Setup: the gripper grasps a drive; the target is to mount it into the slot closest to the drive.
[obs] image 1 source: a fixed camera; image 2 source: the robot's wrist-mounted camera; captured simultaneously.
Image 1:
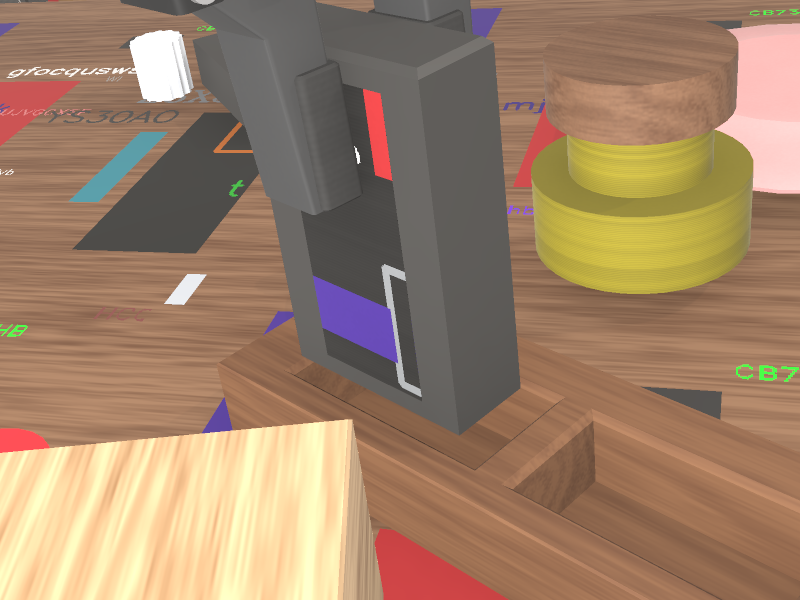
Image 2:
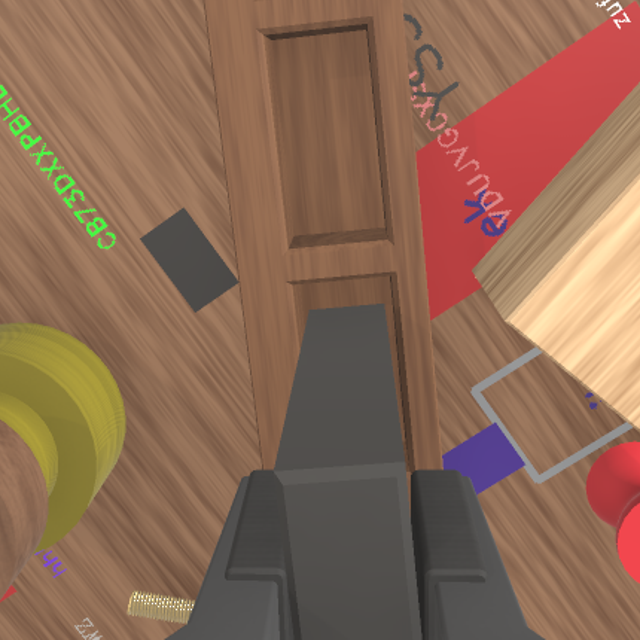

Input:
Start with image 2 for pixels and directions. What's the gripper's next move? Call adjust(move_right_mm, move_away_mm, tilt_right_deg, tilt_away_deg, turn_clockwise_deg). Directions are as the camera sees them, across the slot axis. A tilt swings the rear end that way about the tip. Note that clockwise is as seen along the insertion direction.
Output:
adjust(-0.9, -2.1, 0, 0, 0)
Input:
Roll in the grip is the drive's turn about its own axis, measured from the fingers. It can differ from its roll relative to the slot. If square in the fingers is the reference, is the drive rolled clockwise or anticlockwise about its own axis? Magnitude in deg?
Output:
Anticlockwise, 4.6 deg
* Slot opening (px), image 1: (419, 383)
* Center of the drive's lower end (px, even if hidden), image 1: (407, 376)
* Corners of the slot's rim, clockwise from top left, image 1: (293, 369), (374, 317), (555, 398), (474, 463)
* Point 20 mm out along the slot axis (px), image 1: (407, 295)
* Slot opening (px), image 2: (351, 382)
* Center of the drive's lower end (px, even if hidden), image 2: (355, 393)
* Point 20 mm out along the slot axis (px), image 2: (351, 423)
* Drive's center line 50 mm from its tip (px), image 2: (355, 530)
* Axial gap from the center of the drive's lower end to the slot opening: 1.1 mm
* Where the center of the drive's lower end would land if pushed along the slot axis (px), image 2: (355, 391)
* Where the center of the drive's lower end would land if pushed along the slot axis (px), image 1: (408, 381)
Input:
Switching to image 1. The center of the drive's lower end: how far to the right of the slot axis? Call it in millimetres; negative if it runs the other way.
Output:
-2.0
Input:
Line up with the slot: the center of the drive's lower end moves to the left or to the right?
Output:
Right
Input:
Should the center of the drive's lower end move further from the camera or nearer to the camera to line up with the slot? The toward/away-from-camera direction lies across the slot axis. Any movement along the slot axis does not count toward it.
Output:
Nearer
